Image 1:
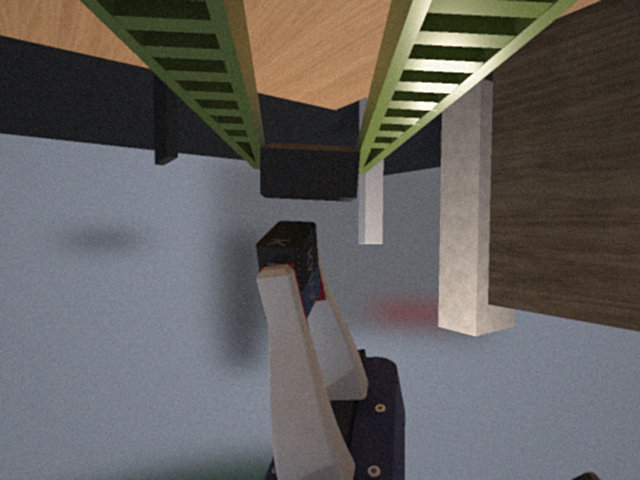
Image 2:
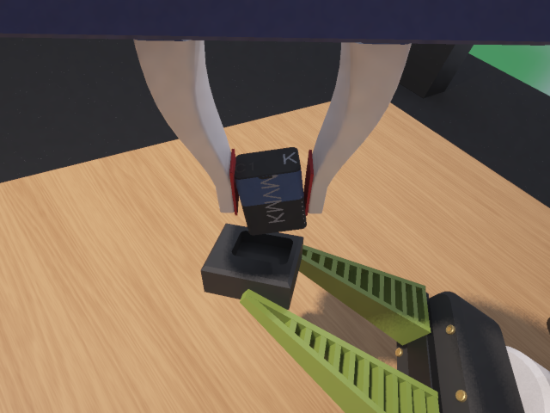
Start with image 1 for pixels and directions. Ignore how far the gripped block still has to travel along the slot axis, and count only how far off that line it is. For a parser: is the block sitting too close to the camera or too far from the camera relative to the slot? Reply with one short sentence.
It is too close to the camera.

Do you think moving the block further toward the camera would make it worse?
Yes

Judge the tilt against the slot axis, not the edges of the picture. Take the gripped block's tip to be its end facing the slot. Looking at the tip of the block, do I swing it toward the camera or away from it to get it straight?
Away

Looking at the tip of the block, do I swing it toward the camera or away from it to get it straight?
Away

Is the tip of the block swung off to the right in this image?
No.

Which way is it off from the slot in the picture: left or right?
Left

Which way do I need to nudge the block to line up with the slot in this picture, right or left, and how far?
Right, 4.2 mm
